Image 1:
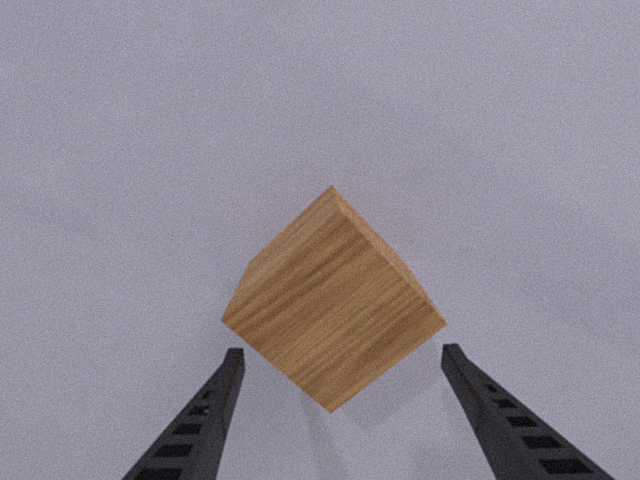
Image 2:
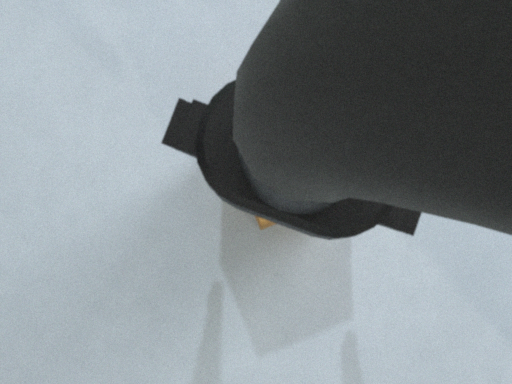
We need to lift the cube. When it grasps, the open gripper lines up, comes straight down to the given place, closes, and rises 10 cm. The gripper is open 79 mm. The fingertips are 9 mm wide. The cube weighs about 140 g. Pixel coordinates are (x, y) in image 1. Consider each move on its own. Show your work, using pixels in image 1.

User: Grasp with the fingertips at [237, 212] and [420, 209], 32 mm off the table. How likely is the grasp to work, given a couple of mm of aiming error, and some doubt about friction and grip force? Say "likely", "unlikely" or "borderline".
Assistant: Way in: clear.
The fingers overlap it by 30 mm from their tips.
They meet a corner or a slope.
That's too steep for friction to hold.
Answer: unlikely

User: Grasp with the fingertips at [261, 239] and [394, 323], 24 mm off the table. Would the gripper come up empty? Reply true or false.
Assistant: Way in: clear.
The fingers overlap it by 37 mm from their tips.
Width at the pads: 64 mm
Once gripped, the pads press on it about 10° from head-on.
Weight: about 140 g
Center of mass: [331, 287], 1 mm horizontally from the middle of where it's gripped
The pads can hold that.
Answer: false

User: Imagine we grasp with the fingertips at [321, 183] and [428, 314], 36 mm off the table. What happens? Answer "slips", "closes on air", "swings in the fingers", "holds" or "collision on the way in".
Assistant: Way in: clear.
The fingers overlap it by 26 mm from their tips.
Width at the pads: 61 mm
Once gripped, the pads press on it head-on.
Weight: about 140 g
Center of mass: [331, 287], 29 mm horizontally from the middle of where it's gripped
The pads can hold that.
Answer: holds

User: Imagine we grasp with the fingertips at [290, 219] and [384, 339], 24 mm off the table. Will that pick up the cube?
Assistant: Way in: clear.
The fingers overlap it by 37 mm from their tips.
Width at the pads: 62 mm
Once gripped, the pads press on it about 5° from head-on.
Weight: about 140 g
Center of mass: [331, 287], 3 mm horizontally from the middle of where it's gripped
The pads can hold that.
Answer: Yes

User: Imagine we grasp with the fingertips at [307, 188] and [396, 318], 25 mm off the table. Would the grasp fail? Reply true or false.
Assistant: Way in: clear.
The fingers overlap it by 37 mm from their tips.
Width at the pads: 63 mm
Once gripped, the pads press on it about 10° from head-on.
Weight: about 140 g
Center of mass: [331, 287], 17 mm horizontally from the middle of where it's gripped
The pads can hold that.
Answer: false

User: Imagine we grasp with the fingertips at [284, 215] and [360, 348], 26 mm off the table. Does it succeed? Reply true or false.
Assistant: Way in: clear.
The fingers overlap it by 36 mm from their tips.
Width at the pads: 66 mm
Once gripped, the pads press on it about 15° from head-on.
Weight: about 140 g
Center of mass: [331, 287], 3 mm horizontally from the middle of where it's gripped
The pads can hold that.
Answer: true
